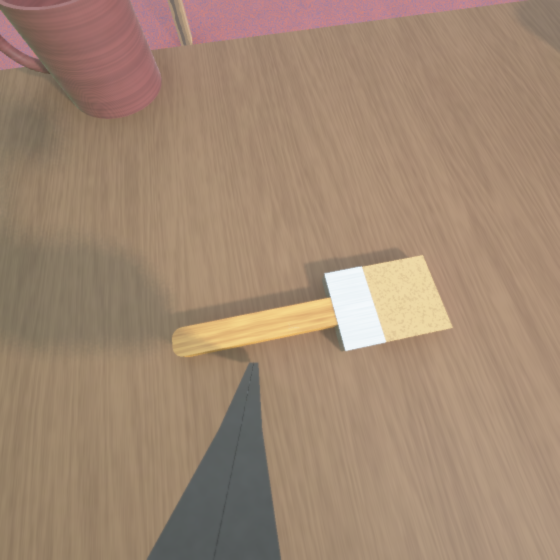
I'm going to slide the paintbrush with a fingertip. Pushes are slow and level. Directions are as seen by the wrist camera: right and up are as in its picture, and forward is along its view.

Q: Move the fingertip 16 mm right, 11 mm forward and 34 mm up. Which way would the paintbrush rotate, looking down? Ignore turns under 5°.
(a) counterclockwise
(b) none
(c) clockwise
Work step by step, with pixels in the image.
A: The push goes from (254, 366) to (279, 309).
In the image, it goes mostly up.
The center of mass is at (336, 311).
The push's line passes left of the center of mass.
Pushing up, left of the center of mass, turns it clockwise.
Answer: c
